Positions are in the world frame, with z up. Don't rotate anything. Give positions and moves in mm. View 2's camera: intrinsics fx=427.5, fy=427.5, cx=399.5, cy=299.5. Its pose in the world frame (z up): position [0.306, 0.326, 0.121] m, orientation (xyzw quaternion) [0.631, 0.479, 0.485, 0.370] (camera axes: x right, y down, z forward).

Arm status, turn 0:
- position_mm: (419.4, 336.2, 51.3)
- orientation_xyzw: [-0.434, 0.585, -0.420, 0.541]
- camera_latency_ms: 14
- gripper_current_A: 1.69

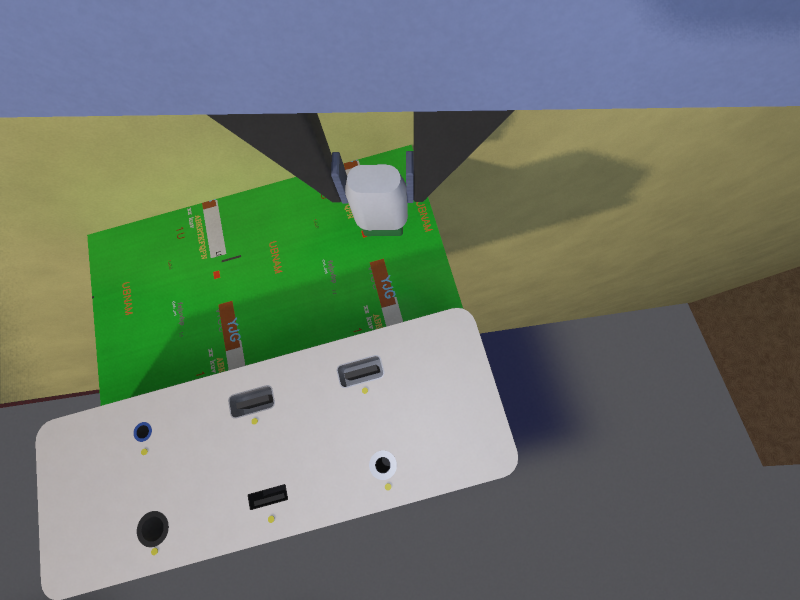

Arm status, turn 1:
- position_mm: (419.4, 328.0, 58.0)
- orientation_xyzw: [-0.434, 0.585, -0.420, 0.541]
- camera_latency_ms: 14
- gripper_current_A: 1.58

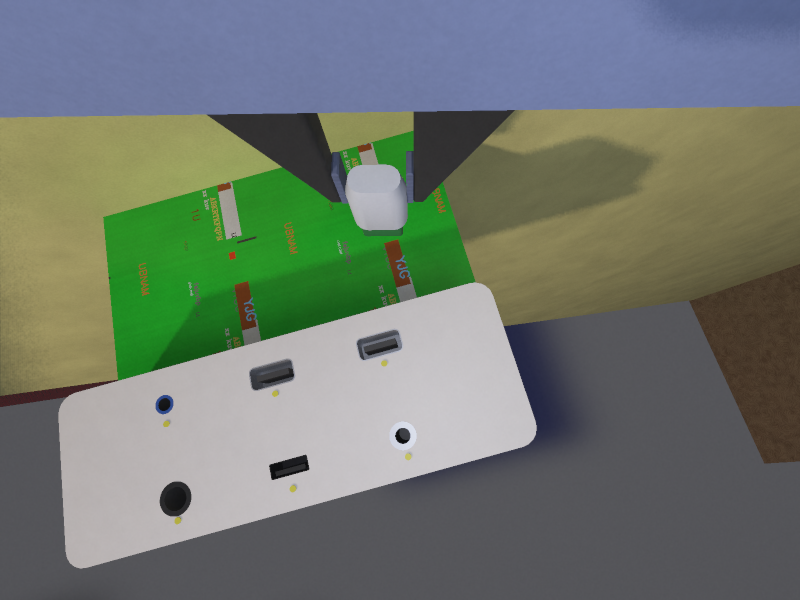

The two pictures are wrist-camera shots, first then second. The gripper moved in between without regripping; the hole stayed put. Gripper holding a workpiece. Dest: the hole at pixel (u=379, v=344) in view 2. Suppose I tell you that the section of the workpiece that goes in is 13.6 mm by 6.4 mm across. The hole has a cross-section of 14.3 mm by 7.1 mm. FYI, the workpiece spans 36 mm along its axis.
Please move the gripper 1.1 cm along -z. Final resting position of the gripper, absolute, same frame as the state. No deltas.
(419.4, 328.0, 47.0)
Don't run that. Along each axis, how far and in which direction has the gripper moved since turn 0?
(0.0, -8.2, 6.7)
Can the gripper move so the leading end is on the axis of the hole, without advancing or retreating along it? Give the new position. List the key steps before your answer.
Now at (419.4, 328.0, 58.0)
Move by (0.0, -11.6, 38.6)
x: 419.4 + 0.0 = 419.4
y: 328.0 - 11.6 = 316.4
z: 58.0 + 38.6 = 96.6
So: (419.4, 316.4, 96.6)
